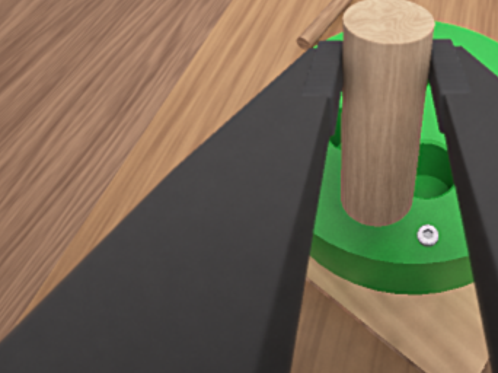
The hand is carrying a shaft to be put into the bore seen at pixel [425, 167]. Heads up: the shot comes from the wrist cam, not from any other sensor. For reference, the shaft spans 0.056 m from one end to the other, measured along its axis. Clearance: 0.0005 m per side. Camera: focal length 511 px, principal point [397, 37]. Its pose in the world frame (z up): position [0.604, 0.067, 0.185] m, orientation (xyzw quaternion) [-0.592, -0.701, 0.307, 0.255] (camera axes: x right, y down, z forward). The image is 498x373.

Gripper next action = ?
Tilt the shaft's back end 4.0 degrees left and 11.0 degrees to the near side, pivoting on its lower end. Shift the shaft 14.7 mm right and 21.2 mm to the far side. Then slide it straight in.
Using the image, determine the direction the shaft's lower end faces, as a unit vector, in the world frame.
[0.20, -0.04, -0.98]
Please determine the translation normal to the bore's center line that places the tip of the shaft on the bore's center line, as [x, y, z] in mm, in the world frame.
[-23.2, 11.2, 0.0]
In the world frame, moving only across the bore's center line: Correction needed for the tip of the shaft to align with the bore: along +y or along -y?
+y
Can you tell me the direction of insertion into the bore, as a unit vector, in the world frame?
[0.00, 0.00, -1.00]
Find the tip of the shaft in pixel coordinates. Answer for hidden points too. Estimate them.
[376, 196]
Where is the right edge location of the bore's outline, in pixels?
[457, 167]
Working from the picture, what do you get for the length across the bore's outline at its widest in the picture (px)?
63 px
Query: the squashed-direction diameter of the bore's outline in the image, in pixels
54 px
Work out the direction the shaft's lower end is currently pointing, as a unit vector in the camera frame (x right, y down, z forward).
[-0.07, 0.85, 0.53]
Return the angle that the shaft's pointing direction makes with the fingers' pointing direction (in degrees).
77.5 degrees
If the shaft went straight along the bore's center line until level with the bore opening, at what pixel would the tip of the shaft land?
[378, 228]
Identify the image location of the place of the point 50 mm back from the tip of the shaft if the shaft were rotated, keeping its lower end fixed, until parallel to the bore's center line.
[369, 71]
